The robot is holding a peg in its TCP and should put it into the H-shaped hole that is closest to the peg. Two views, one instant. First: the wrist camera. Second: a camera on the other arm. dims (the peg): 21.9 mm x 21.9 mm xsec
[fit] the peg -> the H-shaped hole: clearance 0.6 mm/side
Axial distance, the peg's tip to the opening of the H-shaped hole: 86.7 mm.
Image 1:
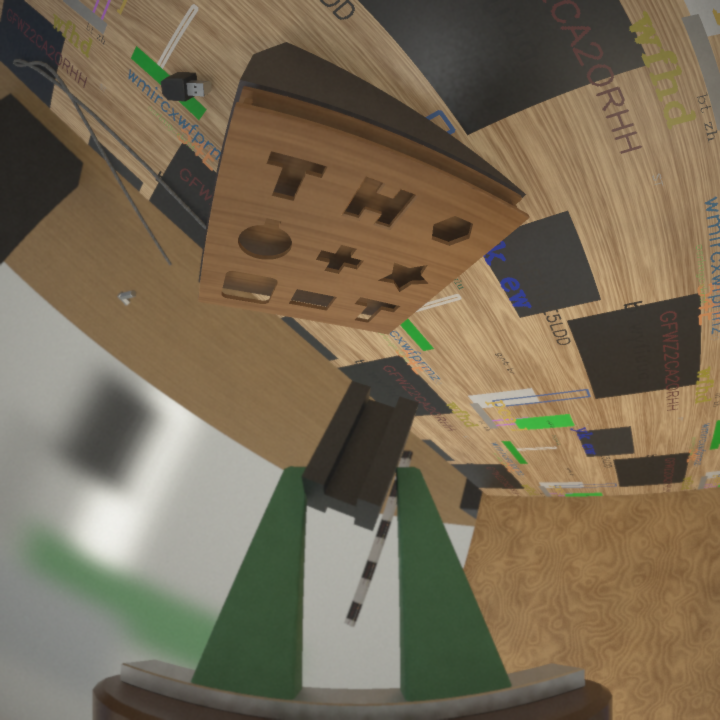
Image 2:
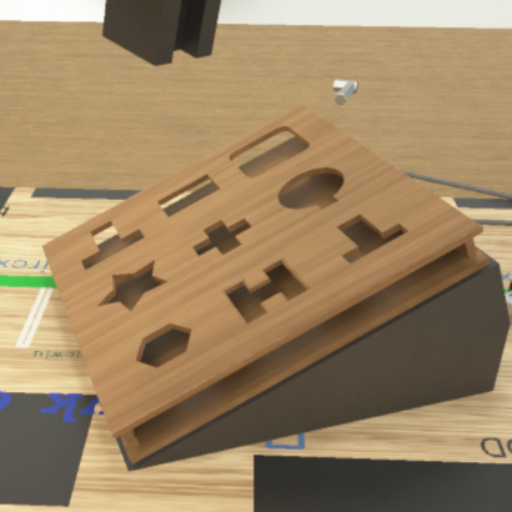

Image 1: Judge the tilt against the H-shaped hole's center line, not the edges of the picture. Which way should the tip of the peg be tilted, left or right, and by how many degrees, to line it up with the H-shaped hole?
Left, 21 degrees
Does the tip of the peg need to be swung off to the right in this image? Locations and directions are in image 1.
No.
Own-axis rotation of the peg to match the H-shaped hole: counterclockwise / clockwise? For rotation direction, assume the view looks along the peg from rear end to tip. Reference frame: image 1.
Clockwise
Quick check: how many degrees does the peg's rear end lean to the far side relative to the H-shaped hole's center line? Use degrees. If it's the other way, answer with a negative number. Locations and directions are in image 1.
-25
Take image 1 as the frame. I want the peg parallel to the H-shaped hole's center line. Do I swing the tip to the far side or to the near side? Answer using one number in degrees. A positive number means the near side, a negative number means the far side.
25
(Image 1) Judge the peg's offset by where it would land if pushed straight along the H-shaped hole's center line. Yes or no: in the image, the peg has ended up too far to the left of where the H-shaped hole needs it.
Yes
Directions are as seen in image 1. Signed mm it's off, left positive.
4.7 mm
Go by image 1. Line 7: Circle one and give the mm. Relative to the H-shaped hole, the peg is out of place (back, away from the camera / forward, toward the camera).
Back, away from the camera, 6.0 mm
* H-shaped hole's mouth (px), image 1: (379, 205)
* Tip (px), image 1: (381, 412)
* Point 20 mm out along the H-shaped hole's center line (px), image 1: (382, 240)
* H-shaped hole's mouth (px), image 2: (263, 289)
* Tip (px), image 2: (157, 45)
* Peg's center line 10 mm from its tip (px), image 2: (162, 9)
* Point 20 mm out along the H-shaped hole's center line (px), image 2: (244, 243)
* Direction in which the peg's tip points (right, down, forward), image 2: [-0.18, 0.75, 0.63]
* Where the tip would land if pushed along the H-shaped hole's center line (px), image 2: (258, 277)
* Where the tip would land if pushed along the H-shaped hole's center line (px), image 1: (369, 215)
